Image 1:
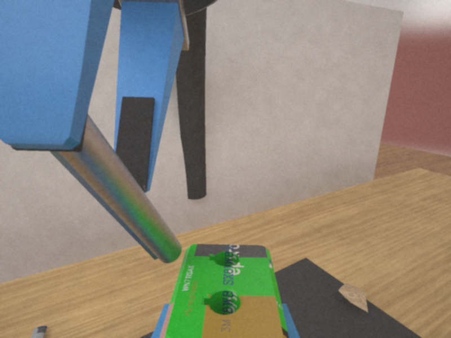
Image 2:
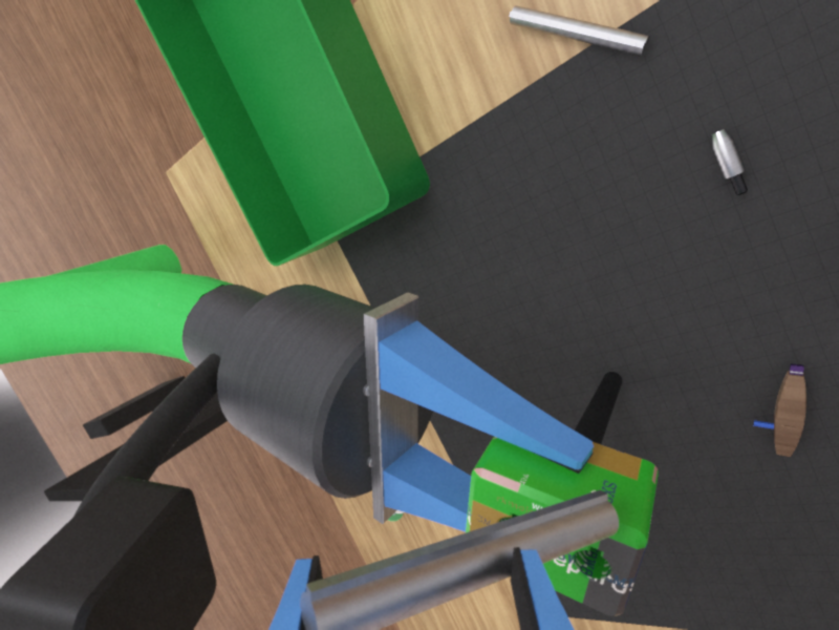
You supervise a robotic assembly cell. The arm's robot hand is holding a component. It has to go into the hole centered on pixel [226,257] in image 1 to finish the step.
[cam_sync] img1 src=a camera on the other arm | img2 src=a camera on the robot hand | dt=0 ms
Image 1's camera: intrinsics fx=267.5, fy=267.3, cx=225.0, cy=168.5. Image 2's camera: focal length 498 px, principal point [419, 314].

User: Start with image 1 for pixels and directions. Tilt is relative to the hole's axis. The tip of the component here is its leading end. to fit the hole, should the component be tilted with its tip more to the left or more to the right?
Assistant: left
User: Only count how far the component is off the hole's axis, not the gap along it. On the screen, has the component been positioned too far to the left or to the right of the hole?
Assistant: It has been positioned too far to the left.
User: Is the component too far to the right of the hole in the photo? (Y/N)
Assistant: N
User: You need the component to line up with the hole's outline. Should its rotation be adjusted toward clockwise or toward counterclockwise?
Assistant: It should be adjusted toward clockwise.
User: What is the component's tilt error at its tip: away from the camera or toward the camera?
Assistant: The tip is off by 31° away from the camera.
